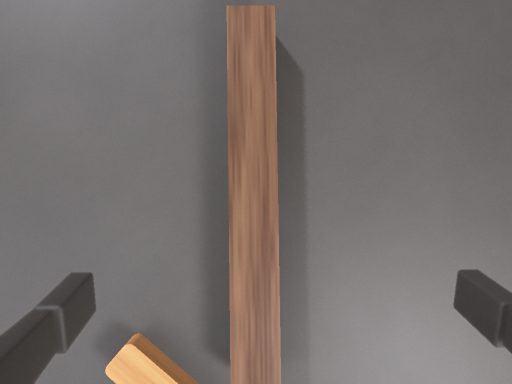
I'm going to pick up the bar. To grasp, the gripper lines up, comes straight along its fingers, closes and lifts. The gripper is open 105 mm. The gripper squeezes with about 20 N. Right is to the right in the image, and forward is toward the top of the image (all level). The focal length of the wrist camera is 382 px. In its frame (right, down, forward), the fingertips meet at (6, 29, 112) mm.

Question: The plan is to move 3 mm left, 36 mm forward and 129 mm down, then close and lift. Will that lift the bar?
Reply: Yes.

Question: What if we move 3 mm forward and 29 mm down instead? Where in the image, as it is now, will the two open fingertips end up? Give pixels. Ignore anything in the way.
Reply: (125, 267) and (411, 265)

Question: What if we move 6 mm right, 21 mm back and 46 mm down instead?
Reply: (153, 320) and (409, 317)

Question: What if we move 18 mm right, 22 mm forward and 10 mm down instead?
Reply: (164, 215) and (489, 214)

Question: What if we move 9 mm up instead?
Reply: (81, 299) and (472, 295)
